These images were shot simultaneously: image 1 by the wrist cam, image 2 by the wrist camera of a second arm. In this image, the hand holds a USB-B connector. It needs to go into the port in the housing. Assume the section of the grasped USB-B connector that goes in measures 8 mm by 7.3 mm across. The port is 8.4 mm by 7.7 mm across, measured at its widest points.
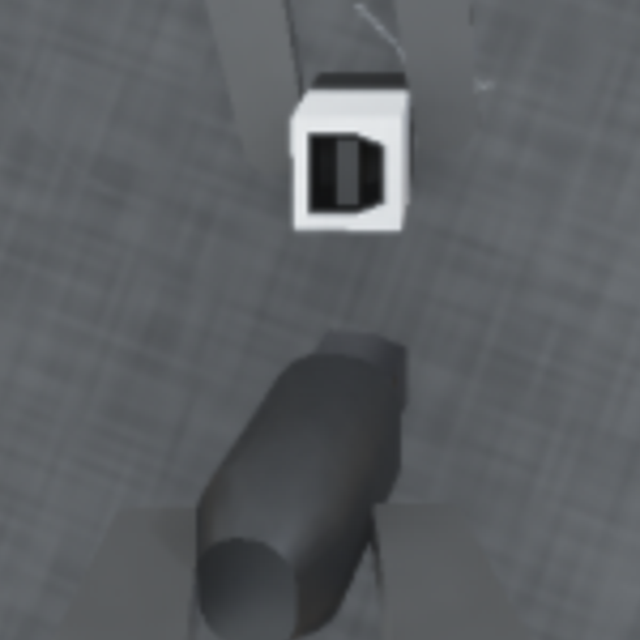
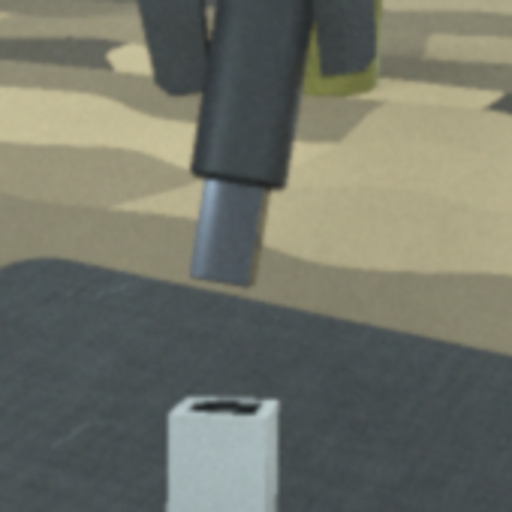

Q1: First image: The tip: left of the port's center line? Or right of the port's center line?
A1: Right

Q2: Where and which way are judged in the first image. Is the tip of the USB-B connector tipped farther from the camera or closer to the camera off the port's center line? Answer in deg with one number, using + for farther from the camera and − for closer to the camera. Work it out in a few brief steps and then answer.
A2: Tip at [368, 371]
30 mm back along its center line: [283, 527]
If it were straight, that would be at [337, 508]
The difference has a component of 35.6 px farther from the camera
At about 12.0 px/mm, that's 35.6 / 12.0 = 3.0 mm
Its tail end leans asin(3.0 / 30) = 6° that way, so its tip points closer to the camera
Final answer: -6

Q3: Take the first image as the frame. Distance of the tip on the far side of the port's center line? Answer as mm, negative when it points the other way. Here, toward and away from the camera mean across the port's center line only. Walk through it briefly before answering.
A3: The first image: tip at [368, 371], port at [346, 174]
The second image: tip at [221, 282], port at [225, 407]
Let g be the gap along the axis, d the offset away from the first image's camera, and s the offset to the right in the first image
s ≈ 7.1 mm
In the first image it looks 16.3 mm out along the axis: 0.25 g + 0.96 d - 0.08 s = 16.3
In the second image it looks 15.1 mm out along the axis: 0.98 g + 0.16 d + 0.07 s = 15.1
Solving: g = 12.6 mm, d = 14.3 mm
Final answer: 14.3

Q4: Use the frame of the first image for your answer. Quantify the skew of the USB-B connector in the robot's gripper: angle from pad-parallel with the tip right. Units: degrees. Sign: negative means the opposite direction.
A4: 15

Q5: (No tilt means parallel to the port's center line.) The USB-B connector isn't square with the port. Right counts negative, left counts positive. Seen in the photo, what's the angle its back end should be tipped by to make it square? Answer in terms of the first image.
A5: -7°

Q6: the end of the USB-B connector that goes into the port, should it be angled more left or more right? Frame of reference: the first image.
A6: left

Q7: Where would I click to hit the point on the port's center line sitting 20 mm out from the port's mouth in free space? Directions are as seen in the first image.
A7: [325, 229]

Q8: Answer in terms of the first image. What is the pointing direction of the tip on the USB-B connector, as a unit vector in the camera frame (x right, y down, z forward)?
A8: [0.27, -0.32, 0.91]

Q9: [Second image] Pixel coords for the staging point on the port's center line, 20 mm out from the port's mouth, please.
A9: [227, 224]

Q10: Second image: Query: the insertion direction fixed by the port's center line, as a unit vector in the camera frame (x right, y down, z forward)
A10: [-0.01, 0.99, 0.12]

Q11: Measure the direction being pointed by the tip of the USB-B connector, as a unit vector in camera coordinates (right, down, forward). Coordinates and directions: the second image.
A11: [-0.16, 0.98, 0.07]

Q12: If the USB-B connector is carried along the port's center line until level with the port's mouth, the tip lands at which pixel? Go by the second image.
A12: [220, 384]

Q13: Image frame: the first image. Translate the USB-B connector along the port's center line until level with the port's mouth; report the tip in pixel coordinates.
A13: [378, 327]

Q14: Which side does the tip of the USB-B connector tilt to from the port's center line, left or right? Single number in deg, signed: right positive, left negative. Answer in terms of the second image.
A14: -8

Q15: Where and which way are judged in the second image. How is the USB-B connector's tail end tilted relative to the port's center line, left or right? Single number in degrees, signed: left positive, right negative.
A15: -8

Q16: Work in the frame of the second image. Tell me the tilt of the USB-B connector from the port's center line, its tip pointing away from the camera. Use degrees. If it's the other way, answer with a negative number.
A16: -2
